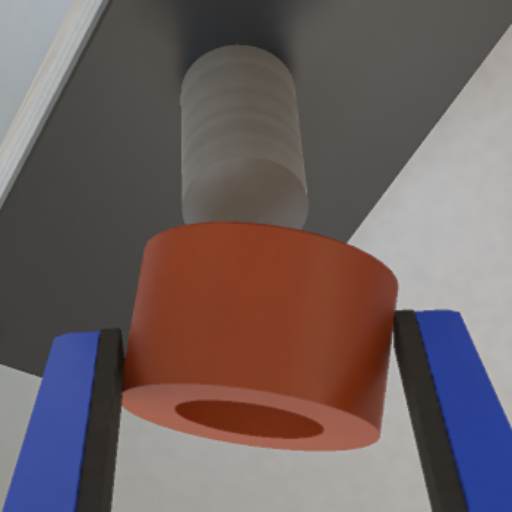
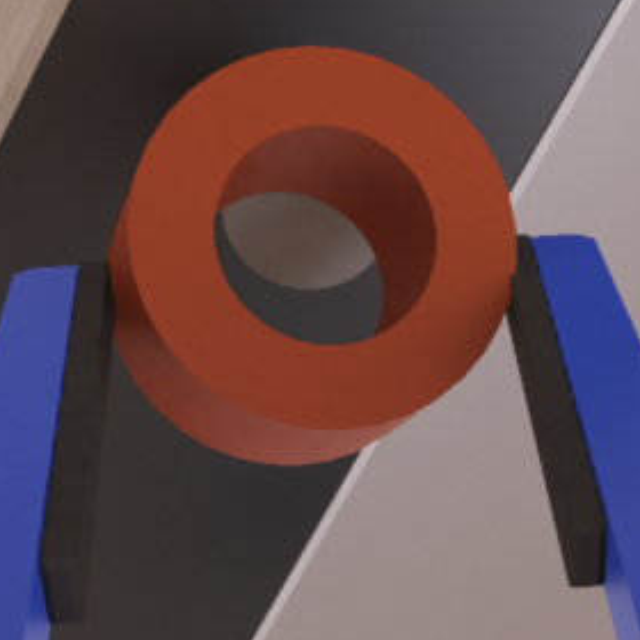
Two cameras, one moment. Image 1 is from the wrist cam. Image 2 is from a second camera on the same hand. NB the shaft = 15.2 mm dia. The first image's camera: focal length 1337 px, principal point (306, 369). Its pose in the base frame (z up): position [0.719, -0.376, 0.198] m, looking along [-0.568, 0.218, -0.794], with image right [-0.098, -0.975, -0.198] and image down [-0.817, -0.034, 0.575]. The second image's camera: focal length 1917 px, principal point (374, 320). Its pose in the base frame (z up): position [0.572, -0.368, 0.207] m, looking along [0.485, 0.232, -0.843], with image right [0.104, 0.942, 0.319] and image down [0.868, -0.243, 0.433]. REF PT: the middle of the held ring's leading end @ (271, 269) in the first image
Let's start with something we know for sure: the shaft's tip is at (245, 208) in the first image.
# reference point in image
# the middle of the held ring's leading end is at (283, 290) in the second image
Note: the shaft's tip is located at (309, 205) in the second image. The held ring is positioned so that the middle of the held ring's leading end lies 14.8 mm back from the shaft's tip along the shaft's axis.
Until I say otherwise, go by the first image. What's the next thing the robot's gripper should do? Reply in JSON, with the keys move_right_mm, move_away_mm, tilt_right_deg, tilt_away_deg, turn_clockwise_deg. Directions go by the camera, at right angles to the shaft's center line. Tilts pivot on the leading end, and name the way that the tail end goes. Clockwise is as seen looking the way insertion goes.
{"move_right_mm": -2.5, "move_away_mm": 2.9, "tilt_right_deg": 12, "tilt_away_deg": -30, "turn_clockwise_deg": 0}

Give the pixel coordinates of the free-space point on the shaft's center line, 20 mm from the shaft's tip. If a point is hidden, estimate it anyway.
(252, 322)

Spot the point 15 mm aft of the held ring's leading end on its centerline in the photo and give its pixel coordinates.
(252, 400)

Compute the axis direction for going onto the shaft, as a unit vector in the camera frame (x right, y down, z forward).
[-0.07, -0.71, 0.70]

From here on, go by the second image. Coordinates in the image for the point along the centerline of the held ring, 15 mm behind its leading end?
(320, 242)

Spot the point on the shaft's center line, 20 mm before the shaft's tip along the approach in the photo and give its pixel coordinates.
(313, 272)

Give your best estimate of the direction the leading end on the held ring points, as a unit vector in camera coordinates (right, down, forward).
[-0.22, 0.22, 0.95]

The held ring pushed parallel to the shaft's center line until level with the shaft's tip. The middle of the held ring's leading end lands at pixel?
(282, 239)

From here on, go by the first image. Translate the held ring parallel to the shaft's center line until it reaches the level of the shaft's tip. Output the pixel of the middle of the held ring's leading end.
(265, 188)

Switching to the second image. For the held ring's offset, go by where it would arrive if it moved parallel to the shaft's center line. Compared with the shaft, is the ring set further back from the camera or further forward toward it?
Further back
